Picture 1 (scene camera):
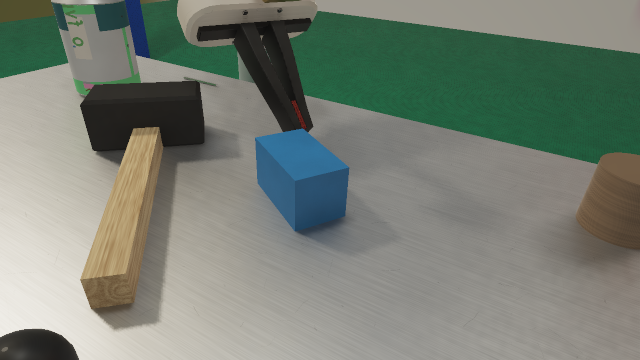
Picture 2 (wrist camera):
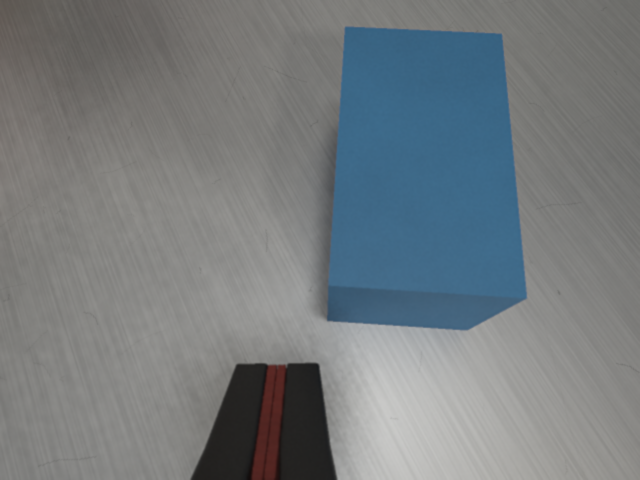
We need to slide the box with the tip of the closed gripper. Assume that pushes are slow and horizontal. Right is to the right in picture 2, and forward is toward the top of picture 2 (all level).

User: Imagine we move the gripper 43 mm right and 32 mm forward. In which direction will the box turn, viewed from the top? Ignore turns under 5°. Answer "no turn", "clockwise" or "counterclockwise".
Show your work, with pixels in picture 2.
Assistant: The push goes from (280, 402) to (453, 268).
In picture 2, it goes mostly right.
The center of mass is at (409, 186). Projected to the push's height, it's at (412, 178).
The push's line passes below the center of mass.
Pushing right, below the center of mass, turns it counterclockwise.
Answer: counterclockwise
